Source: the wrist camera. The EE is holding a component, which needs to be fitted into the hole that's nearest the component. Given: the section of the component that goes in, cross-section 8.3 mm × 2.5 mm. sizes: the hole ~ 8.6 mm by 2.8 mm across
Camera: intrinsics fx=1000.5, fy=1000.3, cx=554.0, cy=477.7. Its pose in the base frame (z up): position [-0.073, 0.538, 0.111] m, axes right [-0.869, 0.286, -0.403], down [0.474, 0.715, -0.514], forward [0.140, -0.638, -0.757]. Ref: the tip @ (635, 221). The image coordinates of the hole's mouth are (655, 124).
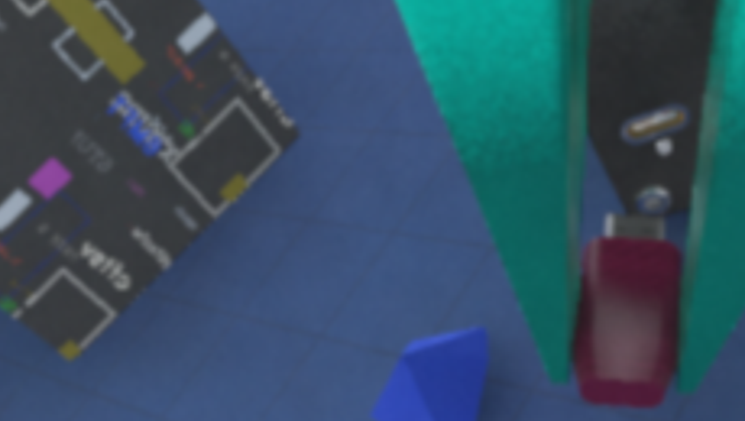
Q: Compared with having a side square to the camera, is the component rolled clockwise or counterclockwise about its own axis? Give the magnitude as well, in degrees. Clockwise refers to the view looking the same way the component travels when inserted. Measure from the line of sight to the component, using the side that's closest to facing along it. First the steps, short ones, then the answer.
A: Across its tip, its midline runs from (606, 219) to (665, 223)
Square to the camera, that would run from (606, 219) to (665, 223)
So it's rolled about 0°
Final answer: 0 deg
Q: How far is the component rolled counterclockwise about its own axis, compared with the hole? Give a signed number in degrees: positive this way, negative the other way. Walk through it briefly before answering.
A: Across its tip, its midline runs from (606, 219) to (665, 223)
Matched to the hole, that would run from (608, 229) to (663, 213)
So it's rolled about 24° clockwise
Final answer: -24
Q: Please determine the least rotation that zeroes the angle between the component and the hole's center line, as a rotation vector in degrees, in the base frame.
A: [-5, 2, 3]
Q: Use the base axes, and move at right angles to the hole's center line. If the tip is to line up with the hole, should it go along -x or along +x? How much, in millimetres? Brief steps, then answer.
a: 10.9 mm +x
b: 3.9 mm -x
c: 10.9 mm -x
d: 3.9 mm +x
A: Move right ≈ 3.7 mm, along [-0.91, 0.31, -0.28]
Move farther from the camera ≈ -2.1 mm, along [0.27, -0.09, -0.96]
x: 3.7 × -0.91 + -2.1 × 0.27 = -3.9 mm
Final answer: b
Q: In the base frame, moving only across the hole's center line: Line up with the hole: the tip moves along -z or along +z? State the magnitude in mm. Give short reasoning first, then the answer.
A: Move right ≈ 3.7 mm, along [-0.91, 0.31, -0.28]
Move farther from the camera ≈ -2.1 mm, along [0.27, -0.09, -0.96]
z: 3.7 × -0.28 + -2.1 × -0.96 = 1.0 mm
Final answer: 1.0 mm +z
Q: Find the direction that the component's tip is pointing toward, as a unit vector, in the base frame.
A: [-0.38, -0.92, -0.09]
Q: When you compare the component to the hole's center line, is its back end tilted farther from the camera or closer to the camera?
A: Closer
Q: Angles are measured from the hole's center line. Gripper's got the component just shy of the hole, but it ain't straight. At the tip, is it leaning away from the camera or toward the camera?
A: Away
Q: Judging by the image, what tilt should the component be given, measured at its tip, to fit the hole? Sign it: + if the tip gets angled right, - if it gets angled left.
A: -5°
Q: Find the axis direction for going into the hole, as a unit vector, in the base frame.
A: [-0.32, -0.95, 0.00]
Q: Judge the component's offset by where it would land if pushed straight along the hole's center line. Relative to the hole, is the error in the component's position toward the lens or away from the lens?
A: Away from the lens
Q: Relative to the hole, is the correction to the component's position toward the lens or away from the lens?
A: Toward the lens
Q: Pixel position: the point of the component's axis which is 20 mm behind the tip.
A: (627, 321)
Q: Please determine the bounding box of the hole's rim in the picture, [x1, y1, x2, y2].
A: [627, 109, 683, 138]
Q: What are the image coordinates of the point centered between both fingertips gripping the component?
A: (625, 352)
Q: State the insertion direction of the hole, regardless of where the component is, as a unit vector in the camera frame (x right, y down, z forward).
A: [0.01, -0.83, 0.56]
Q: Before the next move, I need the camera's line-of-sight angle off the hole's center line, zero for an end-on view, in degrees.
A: 37
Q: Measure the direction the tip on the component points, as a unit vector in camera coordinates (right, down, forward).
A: [0.10, -0.79, 0.61]
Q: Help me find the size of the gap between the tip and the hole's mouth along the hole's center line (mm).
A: 17.9
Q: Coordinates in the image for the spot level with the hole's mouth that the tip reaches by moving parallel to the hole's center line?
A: (631, 138)
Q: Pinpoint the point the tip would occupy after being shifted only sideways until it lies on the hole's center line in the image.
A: (661, 207)
